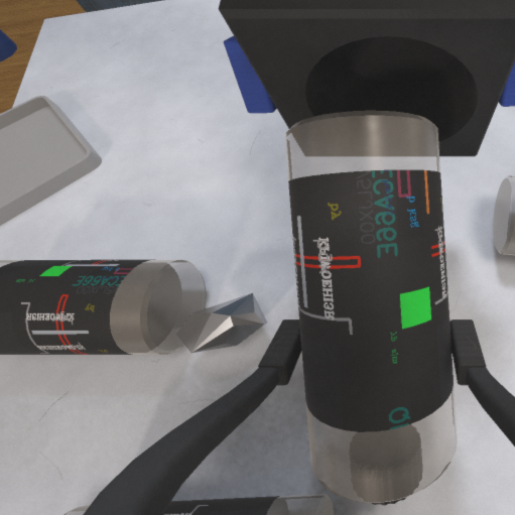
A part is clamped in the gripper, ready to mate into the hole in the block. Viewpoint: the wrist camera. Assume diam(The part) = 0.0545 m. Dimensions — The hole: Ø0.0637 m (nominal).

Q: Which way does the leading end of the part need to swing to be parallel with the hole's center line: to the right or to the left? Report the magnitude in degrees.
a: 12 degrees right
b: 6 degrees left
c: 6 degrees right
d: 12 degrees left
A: c

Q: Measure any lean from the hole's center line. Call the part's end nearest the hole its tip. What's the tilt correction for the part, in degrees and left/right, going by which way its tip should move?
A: 6° right

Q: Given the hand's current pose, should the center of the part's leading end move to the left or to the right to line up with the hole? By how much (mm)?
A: 10.5 mm right

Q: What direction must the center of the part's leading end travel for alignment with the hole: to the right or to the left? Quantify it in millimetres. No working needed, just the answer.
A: 10.5 mm right

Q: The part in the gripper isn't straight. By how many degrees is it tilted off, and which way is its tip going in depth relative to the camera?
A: 21°, tip toward the camera

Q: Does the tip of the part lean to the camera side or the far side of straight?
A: It leans to the camera side, by 21°.

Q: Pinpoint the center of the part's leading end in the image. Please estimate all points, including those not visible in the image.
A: (363, 130)

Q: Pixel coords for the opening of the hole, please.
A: (392, 107)

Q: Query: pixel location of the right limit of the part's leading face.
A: (430, 127)

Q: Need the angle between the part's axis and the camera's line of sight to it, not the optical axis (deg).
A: 77

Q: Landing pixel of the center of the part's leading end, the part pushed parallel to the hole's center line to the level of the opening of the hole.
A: (364, 106)

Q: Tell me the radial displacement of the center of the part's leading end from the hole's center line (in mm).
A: 10.5
